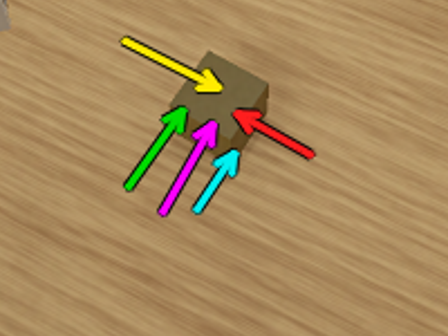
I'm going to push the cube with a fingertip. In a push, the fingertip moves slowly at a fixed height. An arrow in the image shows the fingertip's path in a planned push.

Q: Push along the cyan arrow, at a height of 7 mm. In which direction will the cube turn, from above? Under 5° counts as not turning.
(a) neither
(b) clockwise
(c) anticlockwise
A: c

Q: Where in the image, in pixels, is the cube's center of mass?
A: [220, 108]

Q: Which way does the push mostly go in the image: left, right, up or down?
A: up

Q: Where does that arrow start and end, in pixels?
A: From [196, 210] to [234, 153]
